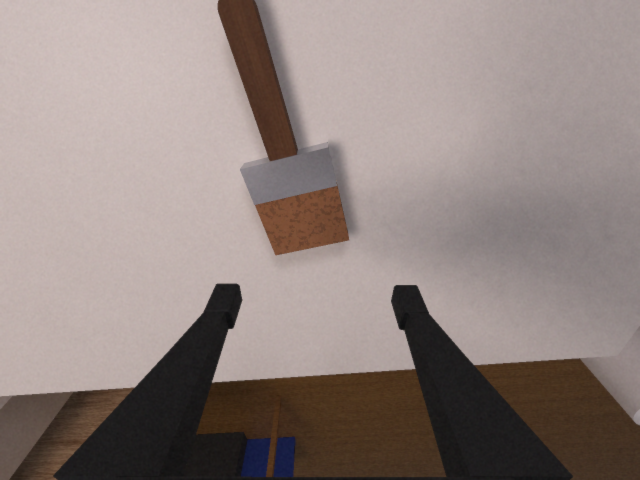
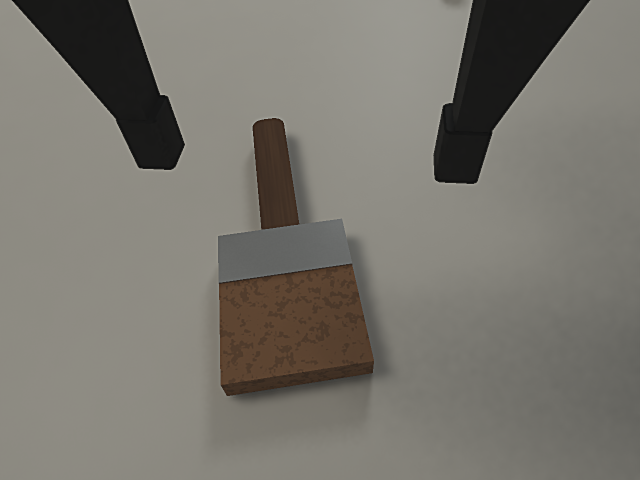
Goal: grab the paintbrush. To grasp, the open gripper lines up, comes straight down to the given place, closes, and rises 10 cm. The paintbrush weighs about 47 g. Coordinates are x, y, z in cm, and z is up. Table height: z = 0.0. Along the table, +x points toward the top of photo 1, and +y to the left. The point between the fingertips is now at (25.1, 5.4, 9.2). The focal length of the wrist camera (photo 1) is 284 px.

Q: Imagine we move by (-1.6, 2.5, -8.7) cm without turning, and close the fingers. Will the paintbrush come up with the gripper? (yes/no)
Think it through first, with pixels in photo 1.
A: Open fingertips: (238, 228) and (331, 229)
Their height above the table: 0.5 cm
Way in: a finger hits the paintbrush at (333, 240).
Answer: no
